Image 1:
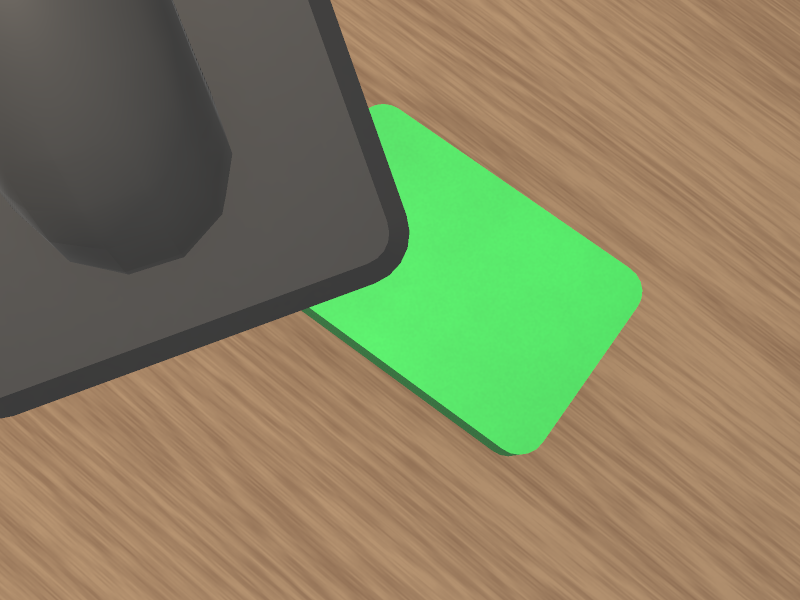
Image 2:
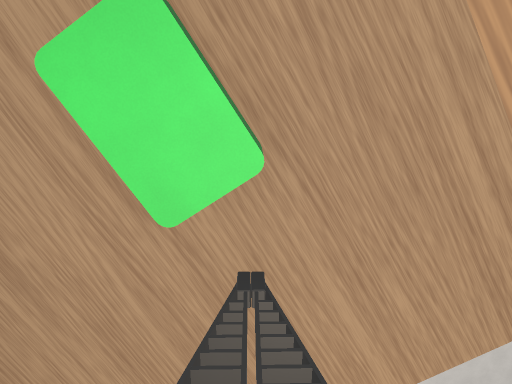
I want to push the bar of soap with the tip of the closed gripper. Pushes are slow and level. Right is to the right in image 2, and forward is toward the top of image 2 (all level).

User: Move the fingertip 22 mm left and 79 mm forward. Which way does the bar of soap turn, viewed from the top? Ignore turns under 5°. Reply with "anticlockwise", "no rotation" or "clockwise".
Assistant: anticlockwise
